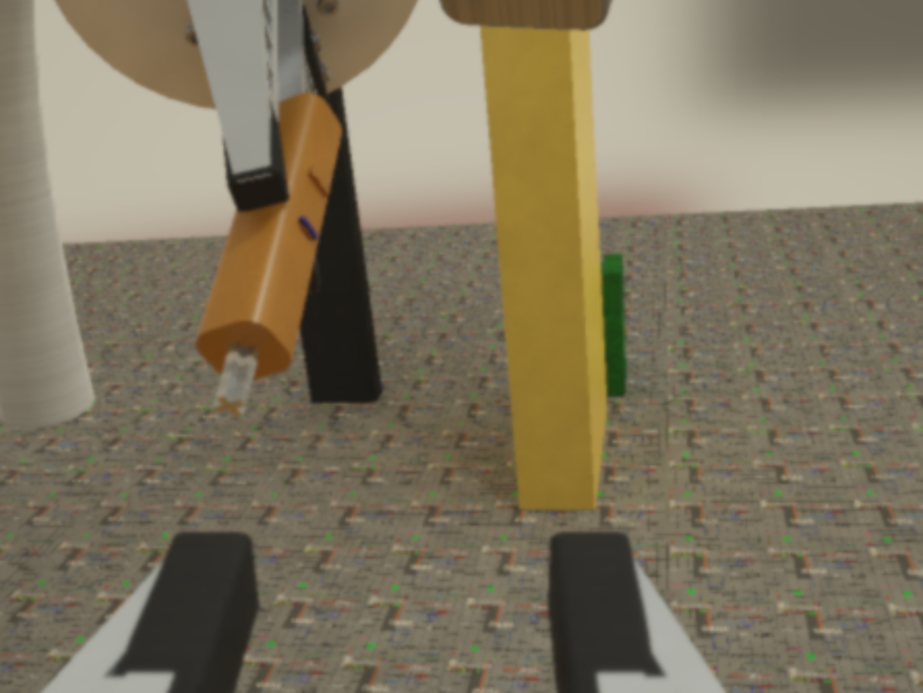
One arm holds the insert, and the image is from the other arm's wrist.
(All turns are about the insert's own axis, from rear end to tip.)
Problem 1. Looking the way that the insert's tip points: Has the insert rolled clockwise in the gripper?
Yes
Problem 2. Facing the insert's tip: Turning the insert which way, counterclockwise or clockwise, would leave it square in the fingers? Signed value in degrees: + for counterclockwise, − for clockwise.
-18
